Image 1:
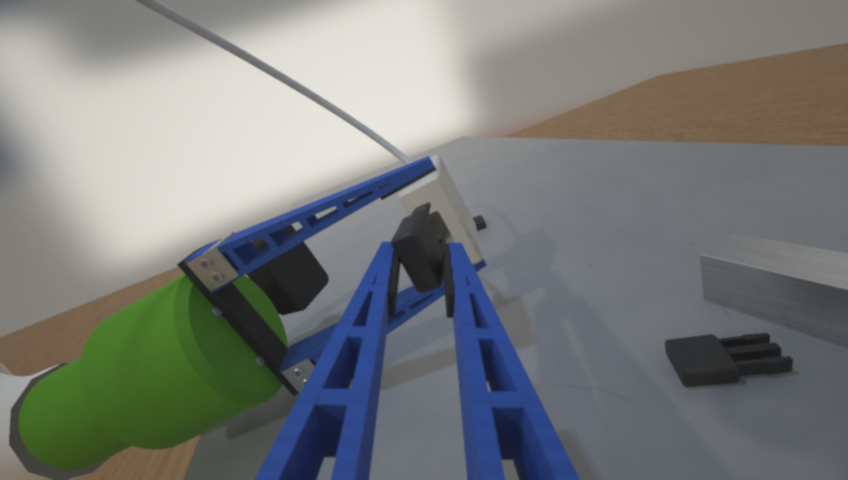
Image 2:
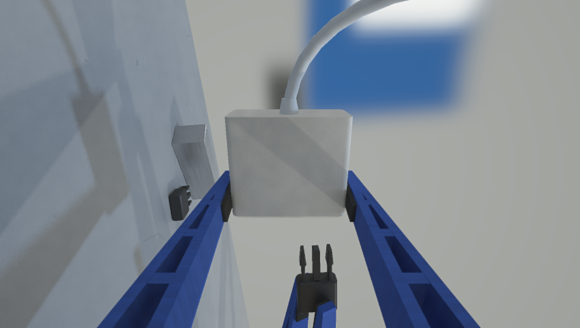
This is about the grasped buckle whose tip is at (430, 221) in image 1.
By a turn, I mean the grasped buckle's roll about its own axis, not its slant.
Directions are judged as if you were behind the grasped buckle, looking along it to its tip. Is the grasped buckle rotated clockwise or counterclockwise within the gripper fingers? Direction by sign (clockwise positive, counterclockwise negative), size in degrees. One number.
-27
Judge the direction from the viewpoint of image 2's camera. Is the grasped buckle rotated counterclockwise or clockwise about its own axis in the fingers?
Clockwise
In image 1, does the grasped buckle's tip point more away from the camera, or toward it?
Away
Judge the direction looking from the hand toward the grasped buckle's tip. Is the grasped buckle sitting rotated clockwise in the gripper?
No
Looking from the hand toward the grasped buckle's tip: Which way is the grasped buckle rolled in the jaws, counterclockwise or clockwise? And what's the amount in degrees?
Counterclockwise, 27 degrees
